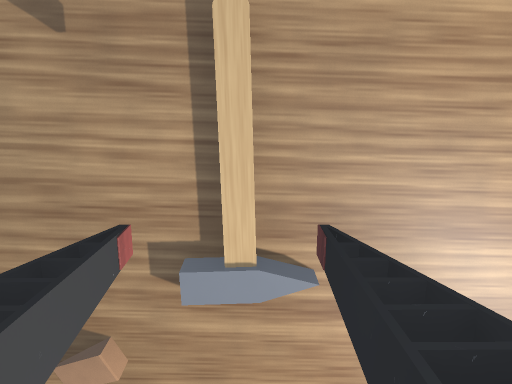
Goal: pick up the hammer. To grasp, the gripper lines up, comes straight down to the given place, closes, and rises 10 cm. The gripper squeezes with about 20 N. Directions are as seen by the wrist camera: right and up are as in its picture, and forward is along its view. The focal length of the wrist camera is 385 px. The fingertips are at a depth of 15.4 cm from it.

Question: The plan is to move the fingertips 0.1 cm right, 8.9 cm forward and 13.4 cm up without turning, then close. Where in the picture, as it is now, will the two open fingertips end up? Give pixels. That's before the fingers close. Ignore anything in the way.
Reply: (179, 9) and (296, 10)

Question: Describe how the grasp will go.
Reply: It swings in the fingers, since they grip too far from its center of mass.
